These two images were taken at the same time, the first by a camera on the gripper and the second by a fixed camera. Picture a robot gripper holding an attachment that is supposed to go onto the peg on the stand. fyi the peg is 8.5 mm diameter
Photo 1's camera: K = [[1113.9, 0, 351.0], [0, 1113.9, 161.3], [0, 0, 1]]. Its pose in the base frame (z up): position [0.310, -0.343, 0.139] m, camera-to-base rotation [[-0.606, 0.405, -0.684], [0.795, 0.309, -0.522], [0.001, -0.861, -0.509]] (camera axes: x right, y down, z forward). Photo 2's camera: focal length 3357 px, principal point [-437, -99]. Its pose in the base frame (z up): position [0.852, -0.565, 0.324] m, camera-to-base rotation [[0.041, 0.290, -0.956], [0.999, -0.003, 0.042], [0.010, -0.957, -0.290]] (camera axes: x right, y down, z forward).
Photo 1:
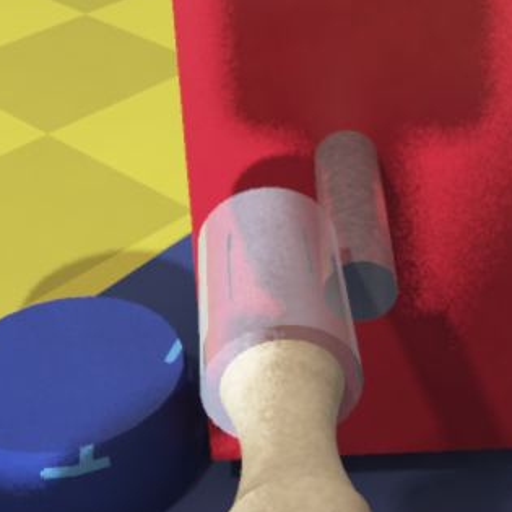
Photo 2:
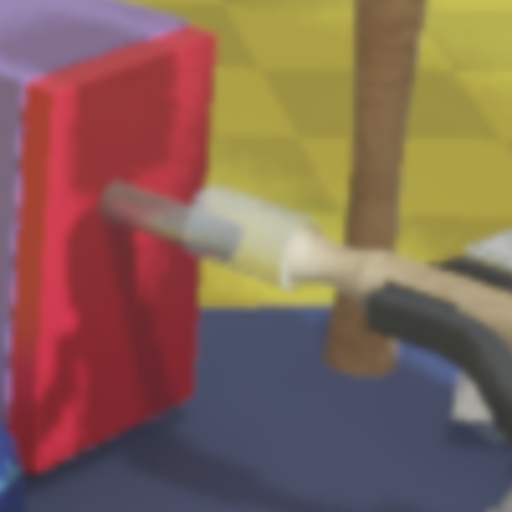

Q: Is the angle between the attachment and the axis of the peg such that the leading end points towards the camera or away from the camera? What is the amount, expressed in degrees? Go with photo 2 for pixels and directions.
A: 4 deg towards

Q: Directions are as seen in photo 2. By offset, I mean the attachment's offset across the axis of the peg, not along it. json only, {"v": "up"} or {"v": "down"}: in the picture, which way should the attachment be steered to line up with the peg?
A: {"v": "down"}

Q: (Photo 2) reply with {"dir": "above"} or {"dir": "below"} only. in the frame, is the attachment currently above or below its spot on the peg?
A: {"dir": "above"}

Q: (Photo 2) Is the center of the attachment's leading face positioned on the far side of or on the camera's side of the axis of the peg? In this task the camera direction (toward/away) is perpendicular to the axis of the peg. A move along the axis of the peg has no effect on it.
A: camera's side
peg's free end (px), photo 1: [360, 291]
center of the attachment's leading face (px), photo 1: [267, 243]
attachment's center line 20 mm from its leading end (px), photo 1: [280, 371]
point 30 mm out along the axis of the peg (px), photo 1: [382, 497]
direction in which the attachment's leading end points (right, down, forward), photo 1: [-0.13, -0.53, 0.84]
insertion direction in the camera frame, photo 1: [-0.06, -0.51, 0.86]
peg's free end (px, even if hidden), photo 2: [230, 242]
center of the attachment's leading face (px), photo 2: [205, 221]
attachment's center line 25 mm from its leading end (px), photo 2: [314, 259]
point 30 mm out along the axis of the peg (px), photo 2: [356, 286]
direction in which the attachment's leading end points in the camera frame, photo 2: [-0.73, -0.24, 0.64]
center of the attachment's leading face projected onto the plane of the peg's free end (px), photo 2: [202, 220]
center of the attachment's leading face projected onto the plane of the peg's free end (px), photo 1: [267, 239]

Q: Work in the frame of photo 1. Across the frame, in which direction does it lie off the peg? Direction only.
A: left

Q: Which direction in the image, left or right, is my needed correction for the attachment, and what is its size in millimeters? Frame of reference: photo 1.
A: Right, 9.9 mm
